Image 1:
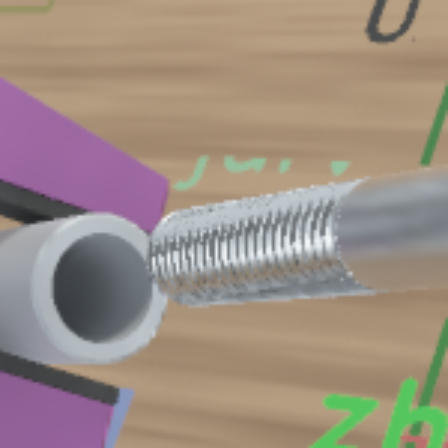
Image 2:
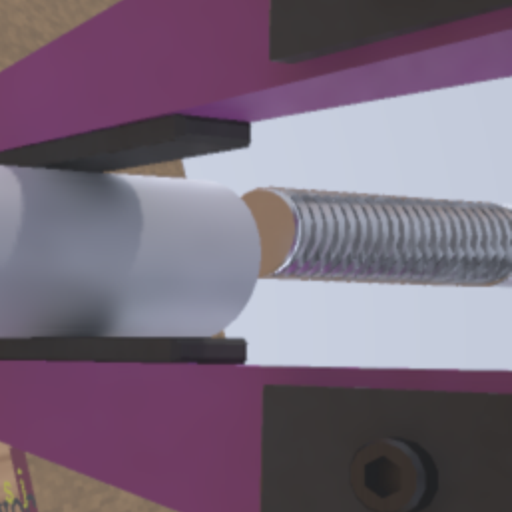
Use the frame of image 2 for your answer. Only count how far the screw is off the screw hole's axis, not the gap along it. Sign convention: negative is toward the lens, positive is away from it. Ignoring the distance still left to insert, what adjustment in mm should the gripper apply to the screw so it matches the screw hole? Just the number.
-2.7
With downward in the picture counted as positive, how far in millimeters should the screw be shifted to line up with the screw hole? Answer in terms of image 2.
+2.6 mm
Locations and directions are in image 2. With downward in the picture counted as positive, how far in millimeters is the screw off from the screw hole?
-2.6 mm
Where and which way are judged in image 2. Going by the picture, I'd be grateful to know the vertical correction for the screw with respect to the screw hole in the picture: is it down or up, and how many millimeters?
Down, 2.6 mm
